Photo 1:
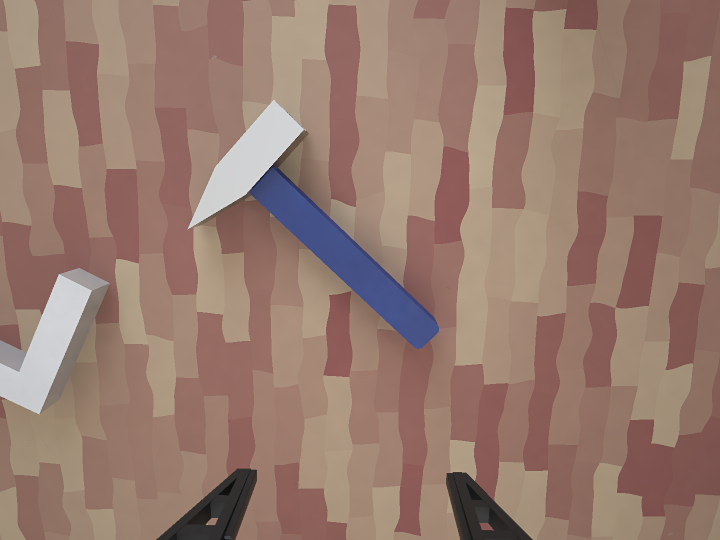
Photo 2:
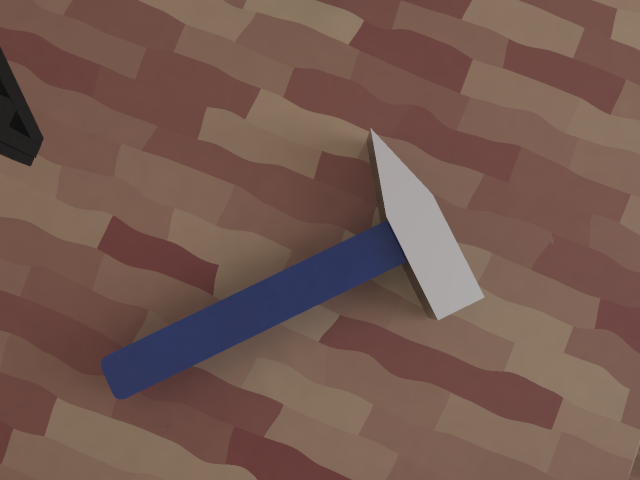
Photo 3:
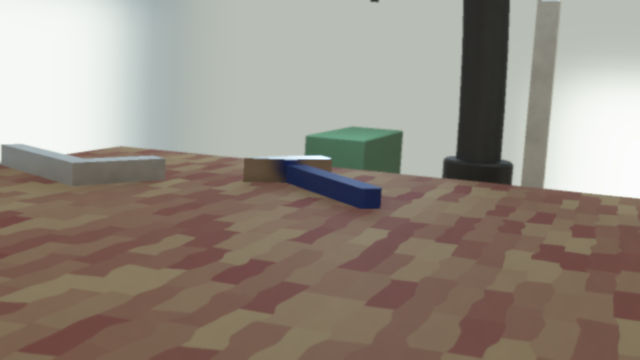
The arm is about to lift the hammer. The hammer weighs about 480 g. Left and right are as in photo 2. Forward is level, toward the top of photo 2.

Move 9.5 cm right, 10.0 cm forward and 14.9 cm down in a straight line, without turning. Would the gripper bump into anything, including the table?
No.
